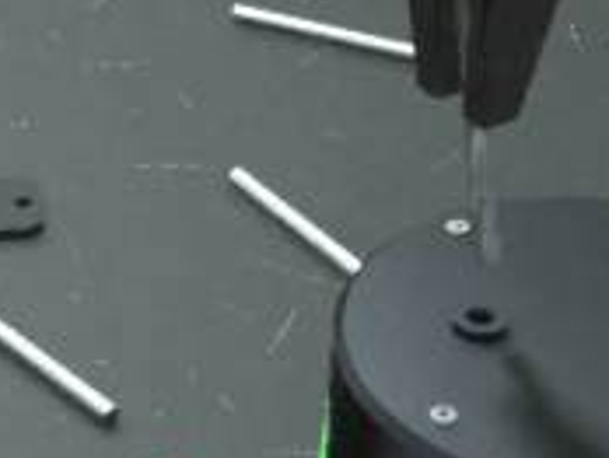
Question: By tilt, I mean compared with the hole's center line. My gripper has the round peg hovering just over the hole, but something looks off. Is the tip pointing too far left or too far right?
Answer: Too far right.
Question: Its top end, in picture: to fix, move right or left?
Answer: right
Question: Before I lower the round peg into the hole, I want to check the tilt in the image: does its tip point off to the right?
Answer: Yes
